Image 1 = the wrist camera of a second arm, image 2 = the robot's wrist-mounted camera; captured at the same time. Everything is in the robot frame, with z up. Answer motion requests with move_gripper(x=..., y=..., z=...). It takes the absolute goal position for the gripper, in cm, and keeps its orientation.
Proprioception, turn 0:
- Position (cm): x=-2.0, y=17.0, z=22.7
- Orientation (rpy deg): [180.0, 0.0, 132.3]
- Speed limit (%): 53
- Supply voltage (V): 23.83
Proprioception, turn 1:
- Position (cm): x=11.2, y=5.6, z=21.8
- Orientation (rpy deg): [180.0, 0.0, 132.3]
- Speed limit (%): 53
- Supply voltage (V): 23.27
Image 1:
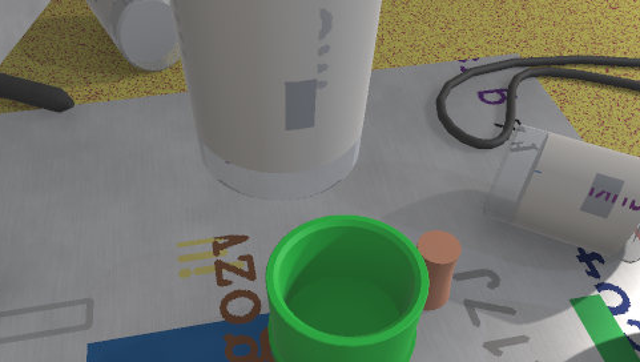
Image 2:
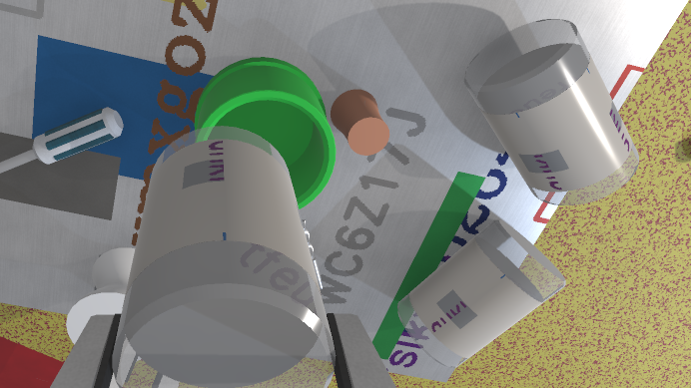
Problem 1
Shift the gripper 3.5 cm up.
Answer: move_gripper(x=11.2, y=5.6, z=25.3)
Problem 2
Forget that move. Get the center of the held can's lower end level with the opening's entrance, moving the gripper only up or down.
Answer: move_gripper(x=11.2, y=5.6, z=16.1)
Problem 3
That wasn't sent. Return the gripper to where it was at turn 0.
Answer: move_gripper(x=-2.0, y=17.0, z=22.7)
